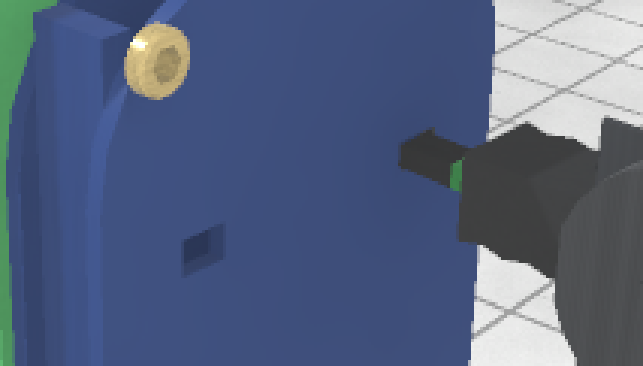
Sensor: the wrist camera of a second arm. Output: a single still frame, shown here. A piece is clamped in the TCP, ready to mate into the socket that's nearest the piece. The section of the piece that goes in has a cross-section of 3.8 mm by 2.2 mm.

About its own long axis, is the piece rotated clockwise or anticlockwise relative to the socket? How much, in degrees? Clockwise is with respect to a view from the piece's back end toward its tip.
Can't tell exactly from this view: probably between 10 degrees clockwise and 20 degrees anticlockwise. I'd look again from closer, or from another side.
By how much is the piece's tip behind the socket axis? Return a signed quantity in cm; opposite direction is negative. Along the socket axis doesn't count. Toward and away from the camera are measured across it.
-0.11
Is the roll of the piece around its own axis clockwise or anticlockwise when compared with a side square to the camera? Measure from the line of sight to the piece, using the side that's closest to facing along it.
anticlockwise
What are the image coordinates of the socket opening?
[418, 148]
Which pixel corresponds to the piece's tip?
[412, 149]
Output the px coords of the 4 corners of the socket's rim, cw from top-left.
[404, 142], [433, 128], [432, 155], [402, 169]
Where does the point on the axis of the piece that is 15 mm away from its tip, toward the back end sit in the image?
[548, 202]
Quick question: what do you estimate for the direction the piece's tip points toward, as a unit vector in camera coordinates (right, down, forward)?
[-0.77, -0.34, 0.54]
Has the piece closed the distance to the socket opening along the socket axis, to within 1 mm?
yes
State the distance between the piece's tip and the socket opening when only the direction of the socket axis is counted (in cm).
0.02 cm
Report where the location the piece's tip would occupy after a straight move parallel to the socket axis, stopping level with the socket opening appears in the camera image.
[411, 148]
